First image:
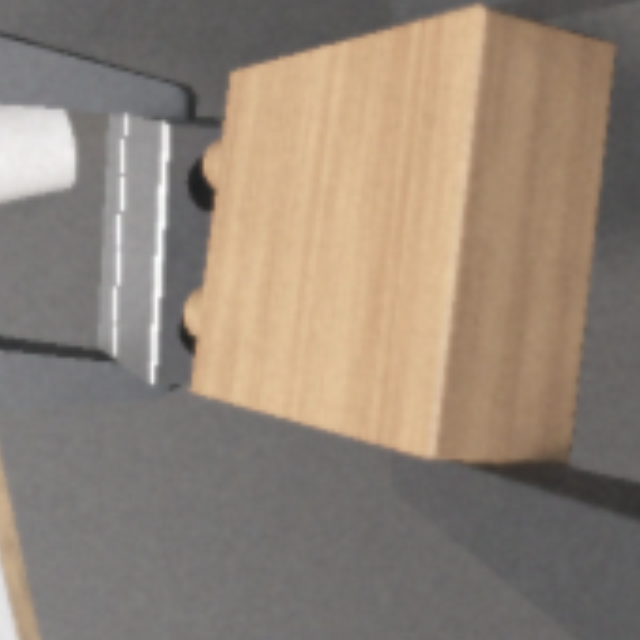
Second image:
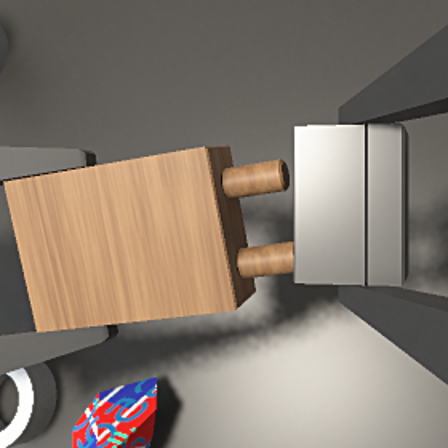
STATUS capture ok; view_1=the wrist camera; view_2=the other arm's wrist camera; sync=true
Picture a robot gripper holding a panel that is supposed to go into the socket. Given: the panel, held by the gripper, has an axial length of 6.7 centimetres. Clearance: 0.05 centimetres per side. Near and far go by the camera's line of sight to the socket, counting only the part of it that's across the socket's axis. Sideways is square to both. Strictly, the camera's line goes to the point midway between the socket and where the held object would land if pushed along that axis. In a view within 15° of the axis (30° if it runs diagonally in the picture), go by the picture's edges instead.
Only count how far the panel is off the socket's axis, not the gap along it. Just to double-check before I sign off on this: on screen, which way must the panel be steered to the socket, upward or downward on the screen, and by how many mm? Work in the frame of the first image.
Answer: Downward, 2.3 mm
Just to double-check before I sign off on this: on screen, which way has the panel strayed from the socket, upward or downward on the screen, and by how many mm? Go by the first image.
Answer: Upward, 2.3 mm
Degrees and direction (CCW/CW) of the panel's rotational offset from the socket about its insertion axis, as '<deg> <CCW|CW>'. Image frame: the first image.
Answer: 7.4 CW
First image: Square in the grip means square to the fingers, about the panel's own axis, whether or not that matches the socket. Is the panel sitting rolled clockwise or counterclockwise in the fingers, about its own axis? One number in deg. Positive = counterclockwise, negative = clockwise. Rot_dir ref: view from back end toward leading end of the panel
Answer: -7.4
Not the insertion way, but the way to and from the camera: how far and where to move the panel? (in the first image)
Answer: 1.0 mm farther from the camera
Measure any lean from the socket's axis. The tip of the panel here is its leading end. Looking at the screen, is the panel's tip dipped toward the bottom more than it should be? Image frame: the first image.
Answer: Yes
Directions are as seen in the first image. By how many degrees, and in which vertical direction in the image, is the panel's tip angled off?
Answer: 7.8° down
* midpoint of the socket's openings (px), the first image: [212, 255]
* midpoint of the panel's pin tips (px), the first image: [218, 238]
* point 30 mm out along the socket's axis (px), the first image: [314, 298]
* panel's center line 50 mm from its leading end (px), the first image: [422, 240]
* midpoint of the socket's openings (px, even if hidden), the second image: [301, 204]
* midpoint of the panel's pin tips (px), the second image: [293, 215]
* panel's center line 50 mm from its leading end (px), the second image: [100, 243]
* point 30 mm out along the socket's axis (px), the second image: [179, 204]
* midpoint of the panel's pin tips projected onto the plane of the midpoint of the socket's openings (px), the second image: [301, 215]
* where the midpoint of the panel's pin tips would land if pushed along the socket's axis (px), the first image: [213, 236]
